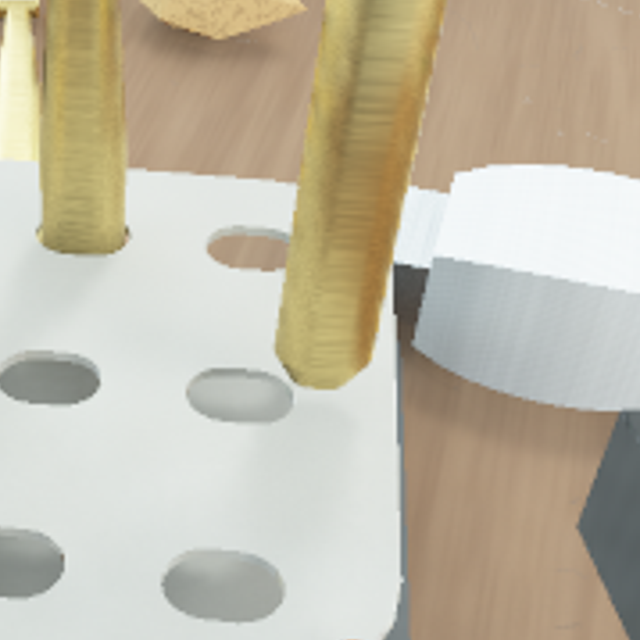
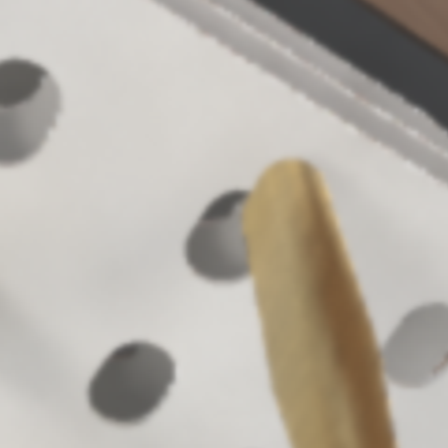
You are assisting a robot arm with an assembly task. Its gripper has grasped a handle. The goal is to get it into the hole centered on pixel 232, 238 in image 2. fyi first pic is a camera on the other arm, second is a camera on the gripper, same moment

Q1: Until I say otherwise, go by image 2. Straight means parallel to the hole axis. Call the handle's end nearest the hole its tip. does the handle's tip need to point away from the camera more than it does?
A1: no
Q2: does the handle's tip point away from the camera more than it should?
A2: yes
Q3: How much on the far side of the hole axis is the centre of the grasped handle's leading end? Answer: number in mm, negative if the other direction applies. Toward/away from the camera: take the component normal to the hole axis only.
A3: -5.7
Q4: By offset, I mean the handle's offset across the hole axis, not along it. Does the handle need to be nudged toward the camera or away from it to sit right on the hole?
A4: Away from it
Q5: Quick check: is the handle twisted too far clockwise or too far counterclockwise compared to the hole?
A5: counterclockwise
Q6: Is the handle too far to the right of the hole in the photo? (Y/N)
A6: Y
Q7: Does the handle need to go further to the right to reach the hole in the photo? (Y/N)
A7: N
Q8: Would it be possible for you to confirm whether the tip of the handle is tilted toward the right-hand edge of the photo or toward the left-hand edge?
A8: It is tilted toward the right-hand edge.
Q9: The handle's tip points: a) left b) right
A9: b
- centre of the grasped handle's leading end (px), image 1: (318, 376)
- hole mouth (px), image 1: (240, 395)
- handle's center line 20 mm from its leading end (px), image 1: (342, 240)
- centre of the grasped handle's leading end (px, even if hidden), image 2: (281, 195)
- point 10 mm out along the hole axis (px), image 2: (243, 272)
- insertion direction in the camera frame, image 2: [-0.15, -0.61, 0.78]
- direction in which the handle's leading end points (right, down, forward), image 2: [-0.07, -0.55, 0.83]
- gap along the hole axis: 4.8 mm
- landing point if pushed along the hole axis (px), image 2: (275, 180)
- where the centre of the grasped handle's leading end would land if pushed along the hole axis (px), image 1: (313, 404)
